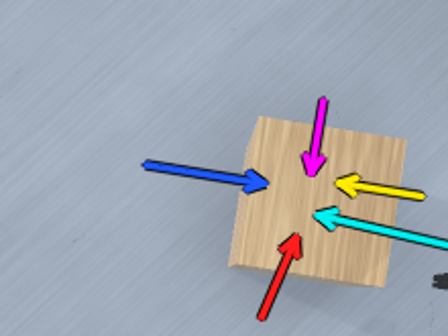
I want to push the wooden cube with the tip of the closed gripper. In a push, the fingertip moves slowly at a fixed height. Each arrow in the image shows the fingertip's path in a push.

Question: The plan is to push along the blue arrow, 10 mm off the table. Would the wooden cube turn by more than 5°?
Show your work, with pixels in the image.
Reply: The push goes from (146, 164) to (263, 183).
In the image, it goes mostly right.
The center of mass is at (307, 210). Projected to the push's height, it's at (300, 215).
The push's line passes above the center of mass.
Pushing right, above the center of mass, turns it clockwise.
Answer: Yes.
